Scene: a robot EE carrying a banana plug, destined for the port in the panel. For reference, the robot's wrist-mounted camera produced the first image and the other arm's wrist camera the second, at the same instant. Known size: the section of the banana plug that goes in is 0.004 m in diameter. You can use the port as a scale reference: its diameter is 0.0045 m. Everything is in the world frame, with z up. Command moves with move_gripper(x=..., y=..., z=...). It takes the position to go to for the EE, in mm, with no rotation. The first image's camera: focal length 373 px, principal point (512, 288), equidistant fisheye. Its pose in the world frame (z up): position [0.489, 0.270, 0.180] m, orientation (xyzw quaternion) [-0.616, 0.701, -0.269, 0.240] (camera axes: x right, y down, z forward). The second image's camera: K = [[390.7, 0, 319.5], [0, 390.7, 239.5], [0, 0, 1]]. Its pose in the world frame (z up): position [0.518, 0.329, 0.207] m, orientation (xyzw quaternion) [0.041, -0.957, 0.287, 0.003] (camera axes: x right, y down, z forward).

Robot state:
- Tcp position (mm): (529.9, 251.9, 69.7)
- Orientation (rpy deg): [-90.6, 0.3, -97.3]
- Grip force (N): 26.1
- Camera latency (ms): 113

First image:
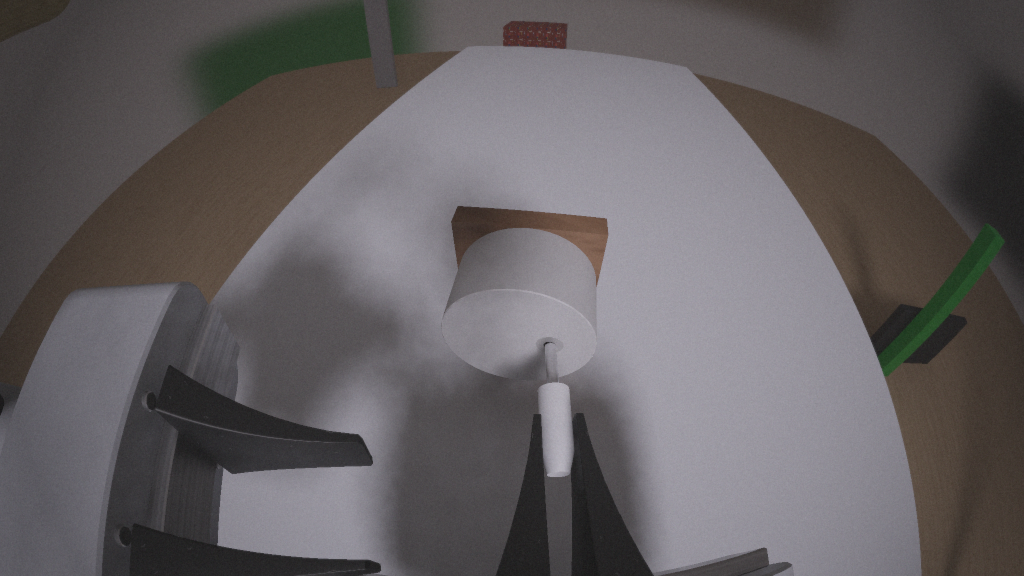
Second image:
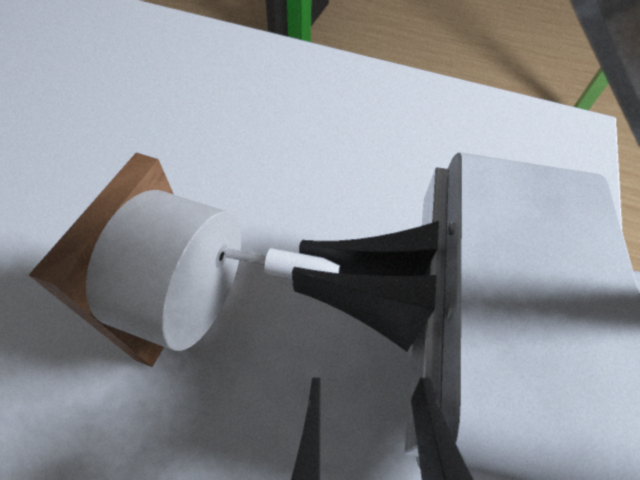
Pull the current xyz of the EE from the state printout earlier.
(529.9, 251.9, 69.7)
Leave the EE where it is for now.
move_gripper(x=529.9, y=251.9, z=69.7)
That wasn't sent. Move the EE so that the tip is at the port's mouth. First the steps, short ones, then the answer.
Now at (529.9, 251.9, 69.7)
Move by (2.6, -0.6, -4.2)
x: 529.9 + 2.6 = 532.5
y: 251.9 - 0.6 = 251.3
z: 69.7 - 4.2 = 65.5
So: move_gripper(x=532.5, y=251.3, z=65.5)
